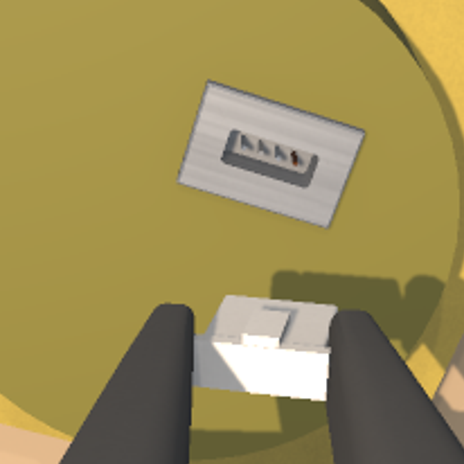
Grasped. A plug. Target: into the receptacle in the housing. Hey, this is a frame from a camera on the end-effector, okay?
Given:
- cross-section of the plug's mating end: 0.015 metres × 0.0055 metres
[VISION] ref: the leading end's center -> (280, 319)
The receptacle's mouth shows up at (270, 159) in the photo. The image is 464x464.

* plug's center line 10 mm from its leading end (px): (268, 346)
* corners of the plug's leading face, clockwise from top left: (225, 293), (338, 305), (335, 344), (223, 332)
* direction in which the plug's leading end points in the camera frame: [0.17, -0.45, 0.87]
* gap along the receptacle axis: 51.9 mm
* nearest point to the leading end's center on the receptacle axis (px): (286, 298)
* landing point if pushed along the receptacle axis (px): (265, 176)
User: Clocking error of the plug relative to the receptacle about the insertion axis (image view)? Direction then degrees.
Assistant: CCW 16 deg
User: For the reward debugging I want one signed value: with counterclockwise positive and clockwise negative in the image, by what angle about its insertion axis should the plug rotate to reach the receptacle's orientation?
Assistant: -16°
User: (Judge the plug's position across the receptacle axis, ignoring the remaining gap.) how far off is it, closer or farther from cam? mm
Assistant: farther, 2.9 mm
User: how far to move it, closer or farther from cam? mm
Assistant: closer, 2.9 mm
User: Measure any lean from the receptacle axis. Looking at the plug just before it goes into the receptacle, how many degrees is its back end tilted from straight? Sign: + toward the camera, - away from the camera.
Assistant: +8°
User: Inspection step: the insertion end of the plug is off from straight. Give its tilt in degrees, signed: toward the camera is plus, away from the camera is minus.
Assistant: -8°
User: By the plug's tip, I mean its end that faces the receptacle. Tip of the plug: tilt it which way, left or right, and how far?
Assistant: 10° to the left
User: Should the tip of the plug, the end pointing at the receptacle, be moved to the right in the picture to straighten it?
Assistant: No
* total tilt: 13 degrees
